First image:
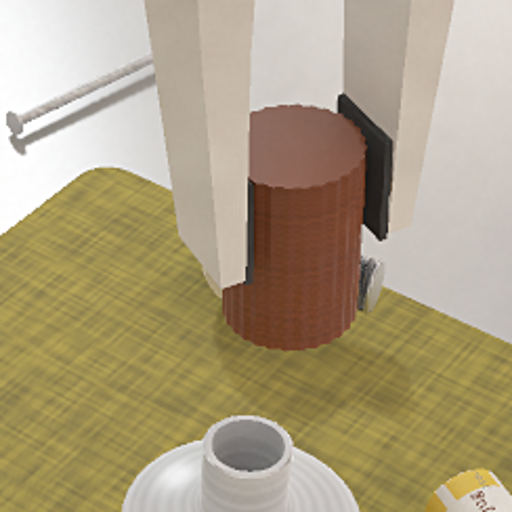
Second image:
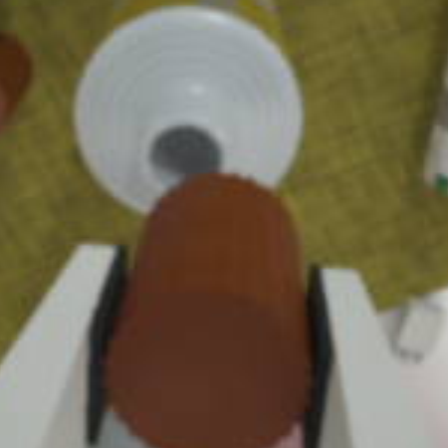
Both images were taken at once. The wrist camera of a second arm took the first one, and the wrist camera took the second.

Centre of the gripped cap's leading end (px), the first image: [289, 306]
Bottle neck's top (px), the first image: [248, 445]
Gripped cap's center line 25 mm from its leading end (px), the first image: [292, 171]
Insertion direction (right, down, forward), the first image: [-0.02, 0.69, 0.72]
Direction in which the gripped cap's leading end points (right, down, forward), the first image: [0.04, 0.69, 0.72]
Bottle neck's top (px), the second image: [185, 160]
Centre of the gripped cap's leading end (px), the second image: [219, 243]
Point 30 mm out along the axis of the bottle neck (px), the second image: [178, 252]
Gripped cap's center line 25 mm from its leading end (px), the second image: [209, 355]
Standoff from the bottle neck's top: 27.3 mm
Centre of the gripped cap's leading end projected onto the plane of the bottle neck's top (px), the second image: [218, 161]
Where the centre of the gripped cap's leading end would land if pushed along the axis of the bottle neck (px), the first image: [276, 435]

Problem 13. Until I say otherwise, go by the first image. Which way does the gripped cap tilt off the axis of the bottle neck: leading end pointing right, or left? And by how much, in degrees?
Right, 4°

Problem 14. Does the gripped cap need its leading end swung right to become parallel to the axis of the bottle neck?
No

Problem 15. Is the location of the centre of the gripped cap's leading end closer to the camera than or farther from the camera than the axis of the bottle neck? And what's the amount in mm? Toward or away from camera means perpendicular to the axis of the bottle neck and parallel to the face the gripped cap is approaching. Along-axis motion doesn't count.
Farther, 3.0 mm

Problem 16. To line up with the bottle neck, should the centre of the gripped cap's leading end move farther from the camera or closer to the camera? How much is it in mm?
Closer, 3.0 mm

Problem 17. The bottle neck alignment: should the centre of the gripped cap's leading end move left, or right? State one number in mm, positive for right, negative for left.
-4.5

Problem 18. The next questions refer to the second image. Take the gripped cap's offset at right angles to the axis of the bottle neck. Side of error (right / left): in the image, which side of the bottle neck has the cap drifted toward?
Right

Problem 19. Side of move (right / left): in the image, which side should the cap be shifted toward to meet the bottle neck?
Left
